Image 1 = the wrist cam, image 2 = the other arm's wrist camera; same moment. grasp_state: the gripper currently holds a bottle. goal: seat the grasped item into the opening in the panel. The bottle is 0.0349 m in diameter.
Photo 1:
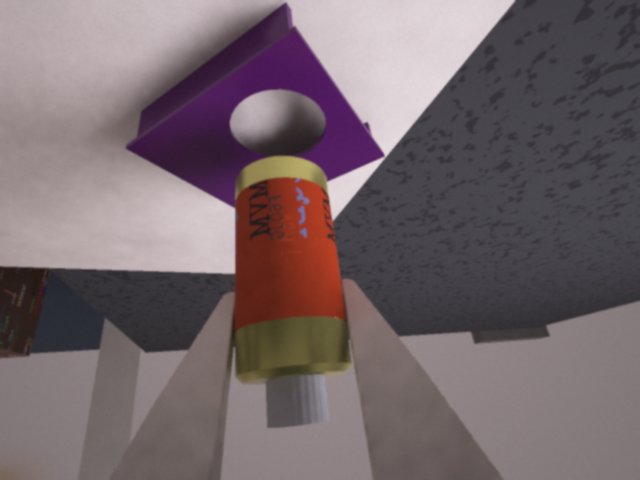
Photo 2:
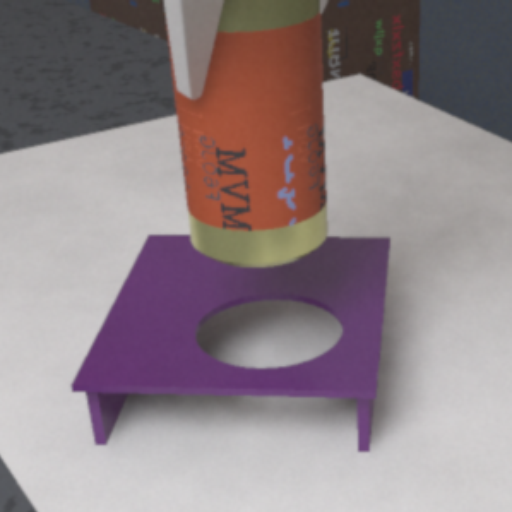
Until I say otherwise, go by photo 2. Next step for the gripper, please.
It's lined up and straight, so slide it straight in.
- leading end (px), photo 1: (281, 181)
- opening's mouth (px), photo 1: (279, 129)
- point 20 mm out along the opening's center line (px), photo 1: (281, 168)
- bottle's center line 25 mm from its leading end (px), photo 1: (285, 239)
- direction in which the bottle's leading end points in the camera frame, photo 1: [-0.11, -0.90, 0.43]
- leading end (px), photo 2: (260, 239)
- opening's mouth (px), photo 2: (269, 328)
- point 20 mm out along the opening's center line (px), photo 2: (264, 261)
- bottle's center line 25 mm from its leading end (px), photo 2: (253, 145)
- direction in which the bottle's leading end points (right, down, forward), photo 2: [0.02, 0.83, 0.56]
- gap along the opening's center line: 25.5 mm
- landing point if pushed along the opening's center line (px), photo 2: (266, 326)
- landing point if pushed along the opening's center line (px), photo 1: (278, 131)
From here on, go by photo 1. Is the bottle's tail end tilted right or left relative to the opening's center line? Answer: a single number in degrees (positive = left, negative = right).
0
